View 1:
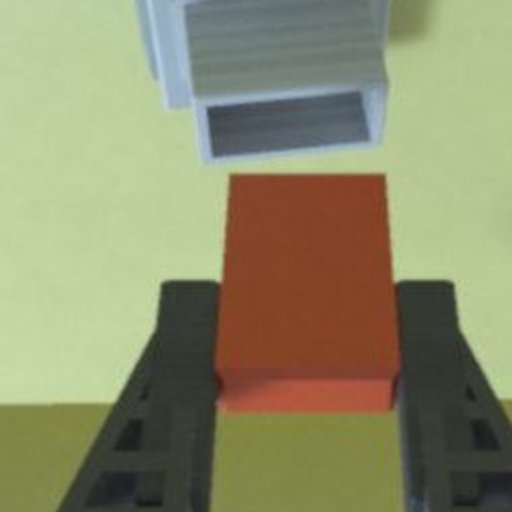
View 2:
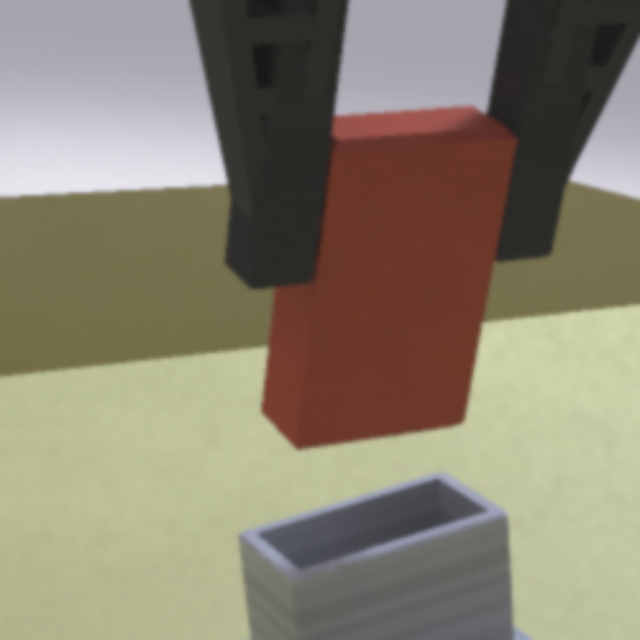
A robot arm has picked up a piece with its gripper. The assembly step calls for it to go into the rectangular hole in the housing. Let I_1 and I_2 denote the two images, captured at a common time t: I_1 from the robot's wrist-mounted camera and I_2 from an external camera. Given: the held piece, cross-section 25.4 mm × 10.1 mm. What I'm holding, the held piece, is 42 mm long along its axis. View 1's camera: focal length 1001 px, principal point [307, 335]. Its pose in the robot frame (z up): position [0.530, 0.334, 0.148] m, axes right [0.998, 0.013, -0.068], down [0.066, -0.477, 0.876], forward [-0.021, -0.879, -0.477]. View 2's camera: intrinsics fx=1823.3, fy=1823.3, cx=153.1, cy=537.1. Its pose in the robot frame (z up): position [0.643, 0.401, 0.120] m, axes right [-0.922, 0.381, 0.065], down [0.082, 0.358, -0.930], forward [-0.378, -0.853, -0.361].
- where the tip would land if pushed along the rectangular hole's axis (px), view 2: [370, 525]
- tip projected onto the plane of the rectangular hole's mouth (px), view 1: [295, 121]
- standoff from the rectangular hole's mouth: 15 mm
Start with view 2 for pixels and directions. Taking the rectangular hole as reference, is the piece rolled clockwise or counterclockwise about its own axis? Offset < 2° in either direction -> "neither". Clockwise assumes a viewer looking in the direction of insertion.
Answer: neither
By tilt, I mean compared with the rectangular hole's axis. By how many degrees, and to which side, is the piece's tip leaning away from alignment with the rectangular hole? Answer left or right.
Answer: 12 degrees, left
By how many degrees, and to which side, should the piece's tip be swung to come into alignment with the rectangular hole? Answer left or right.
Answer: 12 degrees, right
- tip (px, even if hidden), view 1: [307, 190]
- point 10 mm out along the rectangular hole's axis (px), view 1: [299, 170]
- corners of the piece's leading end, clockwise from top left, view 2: [271, 422], [422, 401], [450, 427], [297, 450]
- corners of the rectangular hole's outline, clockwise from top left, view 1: [205, 106], [376, 89], [371, 141], [211, 158]
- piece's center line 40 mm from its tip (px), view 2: [405, 135]
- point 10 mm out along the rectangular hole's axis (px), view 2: [366, 455]
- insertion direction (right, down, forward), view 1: [-0.14, -0.87, 0.47]
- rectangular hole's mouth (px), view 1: [291, 124]
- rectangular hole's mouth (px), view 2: [371, 522]
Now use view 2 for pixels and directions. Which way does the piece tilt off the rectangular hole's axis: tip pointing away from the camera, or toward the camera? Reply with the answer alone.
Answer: away
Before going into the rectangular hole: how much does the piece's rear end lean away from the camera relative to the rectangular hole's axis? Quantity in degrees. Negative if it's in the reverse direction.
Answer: -6
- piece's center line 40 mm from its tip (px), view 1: [307, 386]
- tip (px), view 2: [361, 425]
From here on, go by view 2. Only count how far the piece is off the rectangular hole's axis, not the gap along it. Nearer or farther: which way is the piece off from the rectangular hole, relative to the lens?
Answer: Nearer
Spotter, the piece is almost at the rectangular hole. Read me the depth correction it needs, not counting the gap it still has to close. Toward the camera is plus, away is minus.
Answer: -1 mm
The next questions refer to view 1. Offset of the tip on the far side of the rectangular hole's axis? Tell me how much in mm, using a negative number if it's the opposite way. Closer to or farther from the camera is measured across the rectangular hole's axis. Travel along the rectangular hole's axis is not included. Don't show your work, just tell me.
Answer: -1
